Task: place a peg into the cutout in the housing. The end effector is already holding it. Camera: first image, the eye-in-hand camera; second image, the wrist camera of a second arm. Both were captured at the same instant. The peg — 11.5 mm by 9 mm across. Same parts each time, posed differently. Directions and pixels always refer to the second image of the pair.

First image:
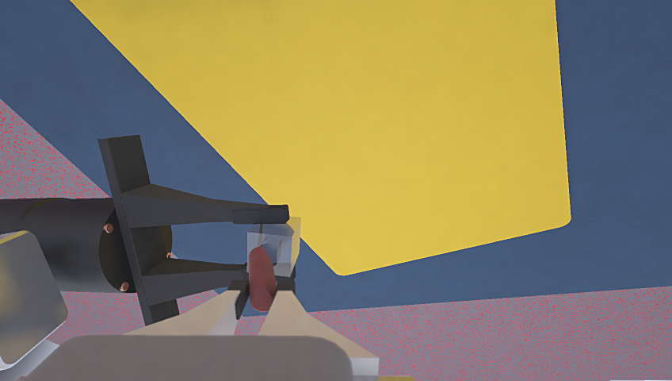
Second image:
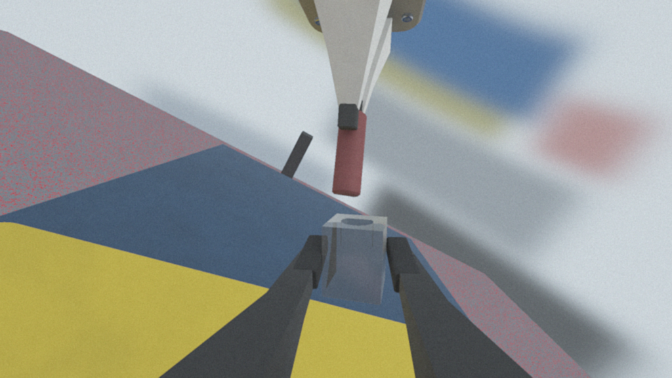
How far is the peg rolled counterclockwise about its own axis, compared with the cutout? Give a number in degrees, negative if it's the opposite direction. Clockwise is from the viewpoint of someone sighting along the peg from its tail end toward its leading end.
+32
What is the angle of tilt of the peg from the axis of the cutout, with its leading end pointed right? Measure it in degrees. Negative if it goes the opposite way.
-4
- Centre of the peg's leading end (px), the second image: (346, 194)
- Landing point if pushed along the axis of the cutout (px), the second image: (345, 221)

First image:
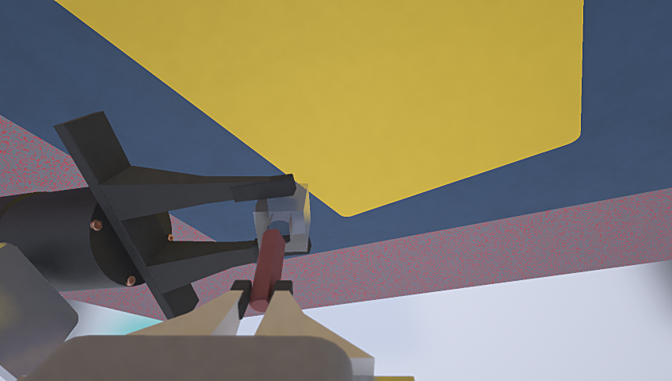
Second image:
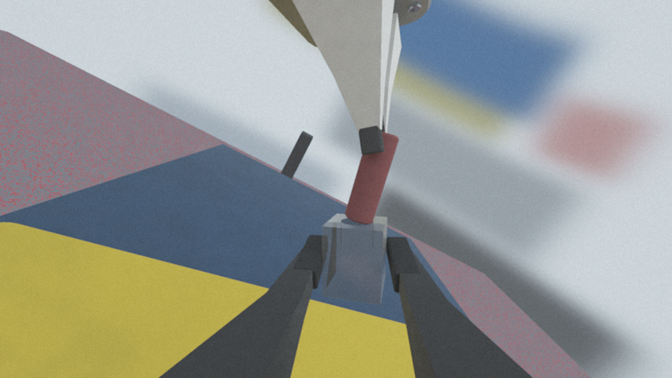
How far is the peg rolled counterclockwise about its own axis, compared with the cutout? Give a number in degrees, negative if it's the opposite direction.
+14
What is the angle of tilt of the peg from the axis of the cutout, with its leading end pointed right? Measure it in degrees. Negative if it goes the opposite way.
-15
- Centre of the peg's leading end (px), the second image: (358, 219)
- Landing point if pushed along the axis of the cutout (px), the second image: (358, 222)

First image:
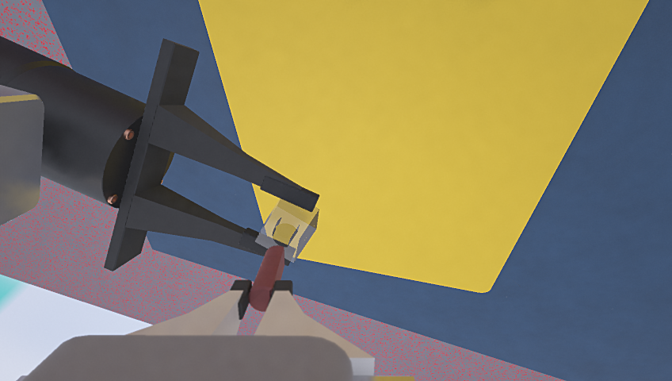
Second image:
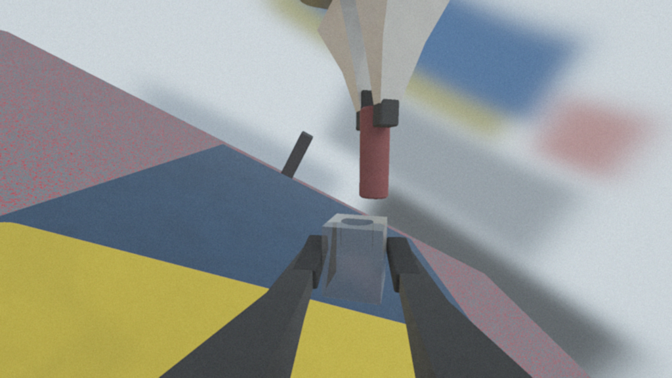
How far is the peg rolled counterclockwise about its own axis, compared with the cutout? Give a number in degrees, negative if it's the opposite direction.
+31
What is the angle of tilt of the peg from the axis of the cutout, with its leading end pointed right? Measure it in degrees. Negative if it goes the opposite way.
+1
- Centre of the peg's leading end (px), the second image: (373, 197)
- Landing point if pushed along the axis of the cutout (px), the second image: (372, 221)

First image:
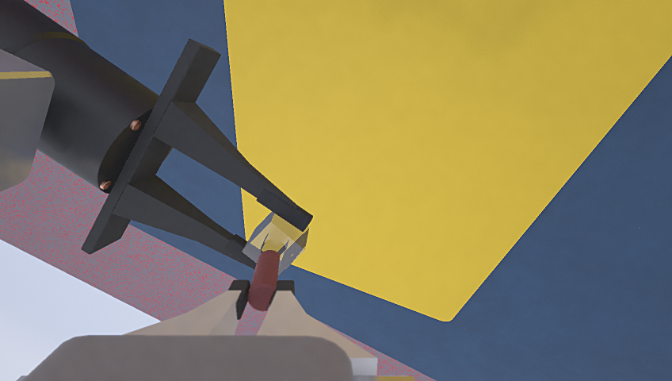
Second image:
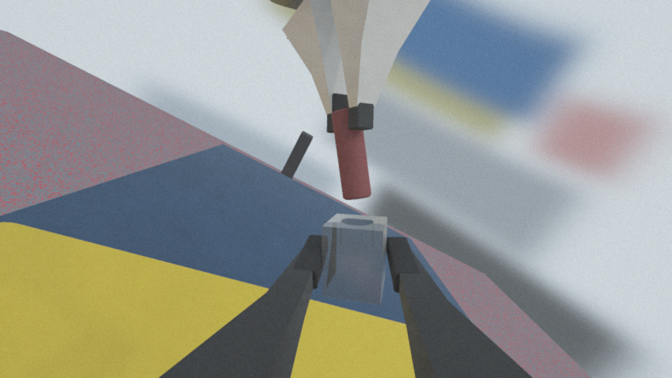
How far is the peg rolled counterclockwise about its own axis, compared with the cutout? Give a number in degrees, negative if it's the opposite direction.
+19
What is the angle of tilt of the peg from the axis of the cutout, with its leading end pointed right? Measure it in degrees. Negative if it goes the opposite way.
+9
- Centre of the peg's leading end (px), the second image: (357, 197)
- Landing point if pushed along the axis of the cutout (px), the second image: (356, 221)

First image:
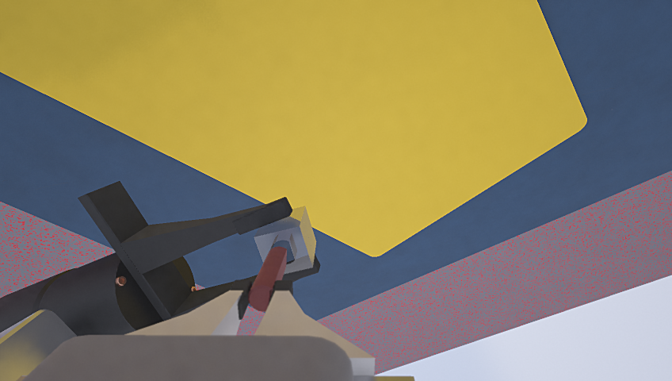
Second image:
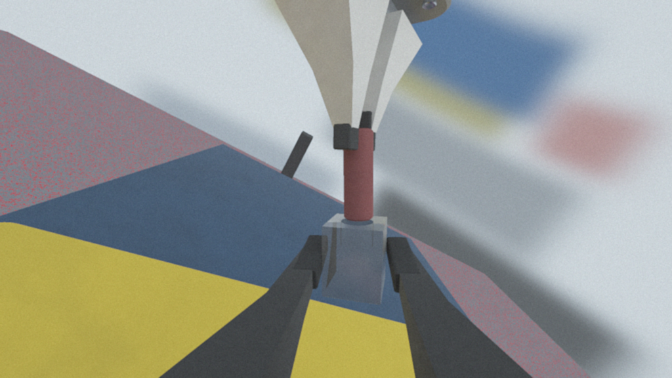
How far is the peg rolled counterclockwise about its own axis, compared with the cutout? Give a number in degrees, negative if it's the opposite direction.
-20
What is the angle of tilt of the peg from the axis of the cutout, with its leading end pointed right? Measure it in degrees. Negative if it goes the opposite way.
+2
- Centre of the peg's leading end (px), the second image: (358, 218)
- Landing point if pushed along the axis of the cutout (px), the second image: (358, 222)

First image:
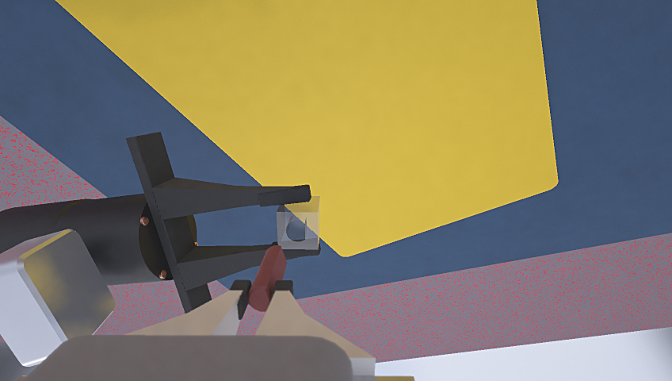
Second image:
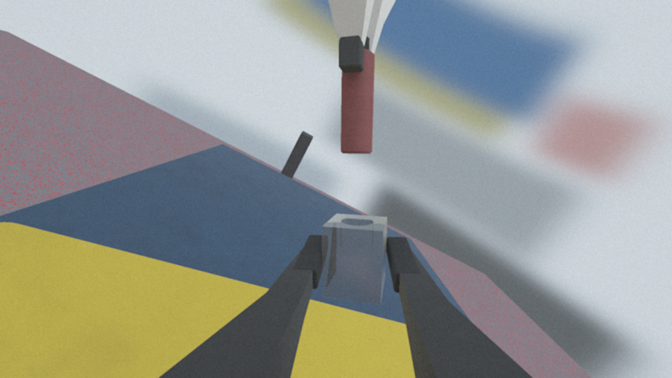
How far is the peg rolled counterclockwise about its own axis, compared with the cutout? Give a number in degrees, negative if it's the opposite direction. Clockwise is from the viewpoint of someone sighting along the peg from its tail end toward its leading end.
+16
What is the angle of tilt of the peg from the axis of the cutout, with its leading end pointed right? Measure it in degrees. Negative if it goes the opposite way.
0
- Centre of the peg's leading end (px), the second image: (356, 153)
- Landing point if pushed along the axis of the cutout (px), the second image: (354, 225)
